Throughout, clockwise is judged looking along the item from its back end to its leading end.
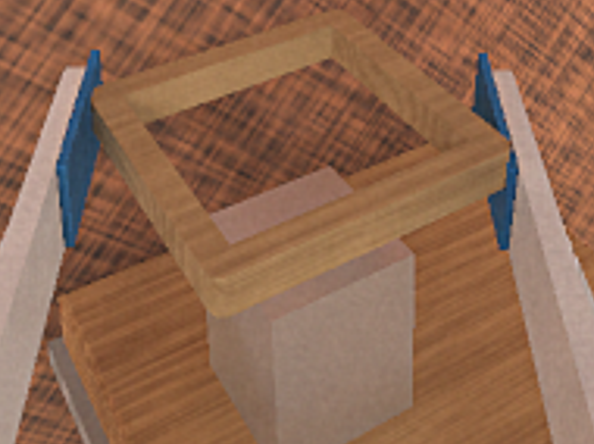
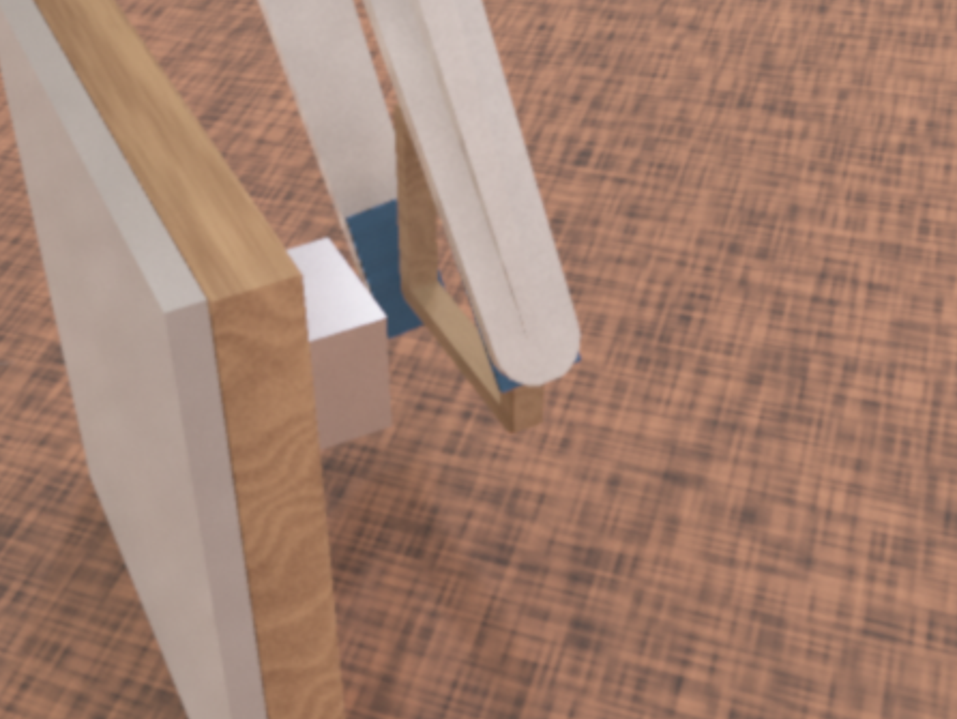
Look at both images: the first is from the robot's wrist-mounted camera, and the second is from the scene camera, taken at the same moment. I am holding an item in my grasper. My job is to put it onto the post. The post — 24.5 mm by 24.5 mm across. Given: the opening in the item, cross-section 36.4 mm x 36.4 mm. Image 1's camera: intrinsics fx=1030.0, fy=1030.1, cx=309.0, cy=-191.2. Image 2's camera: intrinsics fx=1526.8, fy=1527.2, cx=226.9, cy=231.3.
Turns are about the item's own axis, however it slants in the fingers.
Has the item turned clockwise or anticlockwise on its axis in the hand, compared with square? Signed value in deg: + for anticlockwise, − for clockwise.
+30
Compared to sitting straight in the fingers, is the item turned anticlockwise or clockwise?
anticlockwise
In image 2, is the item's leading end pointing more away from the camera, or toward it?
toward
